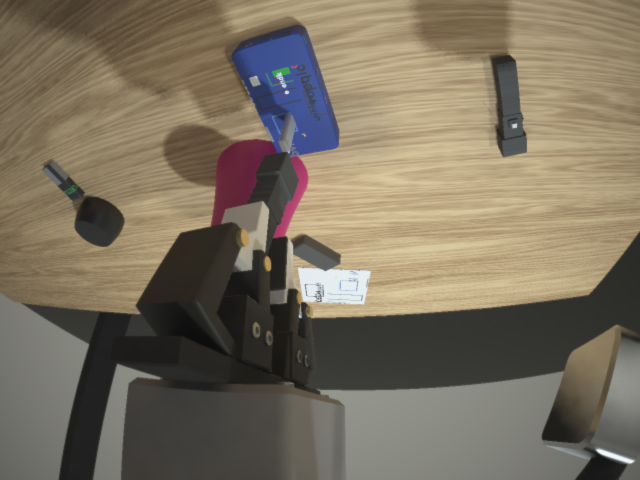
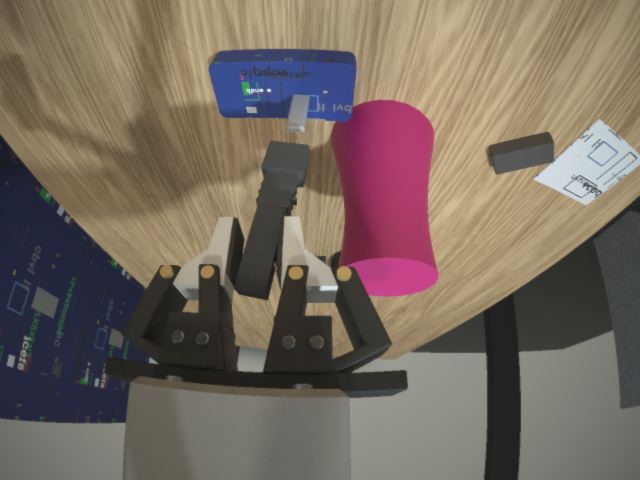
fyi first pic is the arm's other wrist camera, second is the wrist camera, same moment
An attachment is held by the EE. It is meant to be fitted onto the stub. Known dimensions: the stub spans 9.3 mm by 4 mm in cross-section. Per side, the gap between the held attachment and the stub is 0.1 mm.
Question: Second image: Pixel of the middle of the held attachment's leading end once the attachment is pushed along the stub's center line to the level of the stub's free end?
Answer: (294, 128)
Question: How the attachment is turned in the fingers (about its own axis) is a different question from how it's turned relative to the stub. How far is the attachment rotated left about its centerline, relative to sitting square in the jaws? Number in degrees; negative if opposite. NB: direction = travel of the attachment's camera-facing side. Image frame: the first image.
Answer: +1
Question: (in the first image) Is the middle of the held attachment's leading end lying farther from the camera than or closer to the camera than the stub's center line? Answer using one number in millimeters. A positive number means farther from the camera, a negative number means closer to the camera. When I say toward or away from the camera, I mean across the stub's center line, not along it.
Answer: -0.8
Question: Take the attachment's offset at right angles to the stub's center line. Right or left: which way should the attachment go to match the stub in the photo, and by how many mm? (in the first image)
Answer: Left, 1.2 mm
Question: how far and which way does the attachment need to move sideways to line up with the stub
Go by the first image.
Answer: 1.2 mm left
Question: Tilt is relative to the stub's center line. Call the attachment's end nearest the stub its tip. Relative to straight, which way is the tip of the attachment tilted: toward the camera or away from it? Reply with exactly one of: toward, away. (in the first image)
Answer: away
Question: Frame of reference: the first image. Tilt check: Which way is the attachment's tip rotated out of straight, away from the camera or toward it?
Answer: The tip is rotated 3° away from the camera.
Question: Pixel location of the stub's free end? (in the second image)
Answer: (294, 130)
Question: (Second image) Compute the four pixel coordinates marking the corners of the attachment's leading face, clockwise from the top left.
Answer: (269, 139), (309, 144), (310, 161), (272, 157)
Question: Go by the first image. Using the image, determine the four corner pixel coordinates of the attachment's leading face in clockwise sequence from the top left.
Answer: (263, 155), (287, 151), (299, 180), (276, 183)
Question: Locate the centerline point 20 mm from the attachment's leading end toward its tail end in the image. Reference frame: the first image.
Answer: (270, 196)
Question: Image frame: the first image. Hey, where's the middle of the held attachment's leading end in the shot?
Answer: (281, 168)
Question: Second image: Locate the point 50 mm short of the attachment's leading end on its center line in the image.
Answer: (261, 254)
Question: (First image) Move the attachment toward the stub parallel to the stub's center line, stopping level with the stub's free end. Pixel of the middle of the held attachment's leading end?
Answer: (286, 147)
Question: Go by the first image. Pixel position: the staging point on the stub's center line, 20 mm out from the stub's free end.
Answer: (277, 175)
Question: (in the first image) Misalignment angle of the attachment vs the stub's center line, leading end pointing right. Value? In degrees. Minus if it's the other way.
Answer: +6
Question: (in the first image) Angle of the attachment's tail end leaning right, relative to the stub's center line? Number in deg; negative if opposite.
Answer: -6
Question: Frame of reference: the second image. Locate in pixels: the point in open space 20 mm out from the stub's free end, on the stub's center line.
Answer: (289, 161)
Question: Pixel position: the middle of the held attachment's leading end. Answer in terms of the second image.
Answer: (290, 151)
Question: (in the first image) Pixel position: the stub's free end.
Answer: (283, 148)
